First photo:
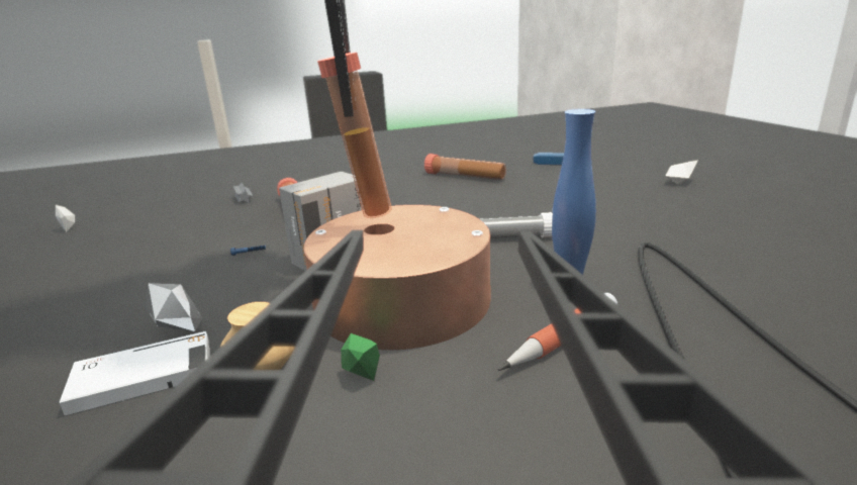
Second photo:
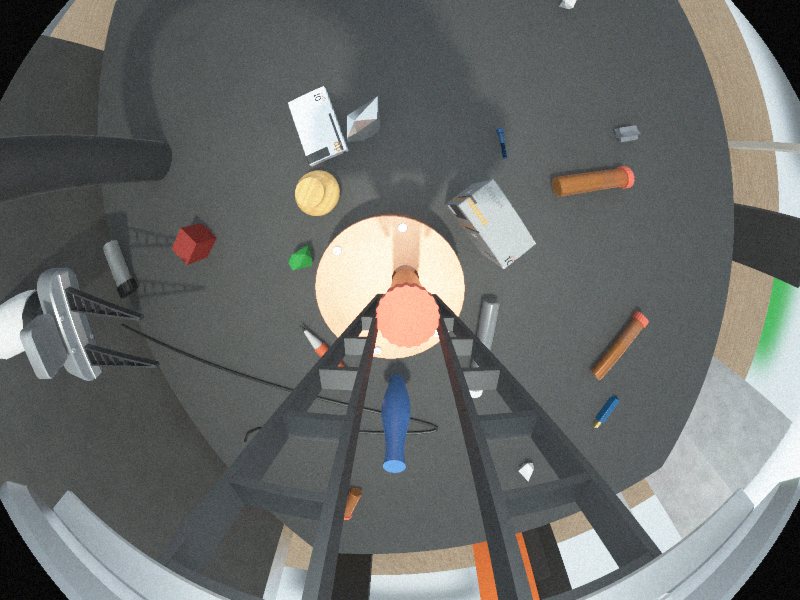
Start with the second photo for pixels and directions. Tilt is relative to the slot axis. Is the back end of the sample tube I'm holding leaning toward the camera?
Yes.
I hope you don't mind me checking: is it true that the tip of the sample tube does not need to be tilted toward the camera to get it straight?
No
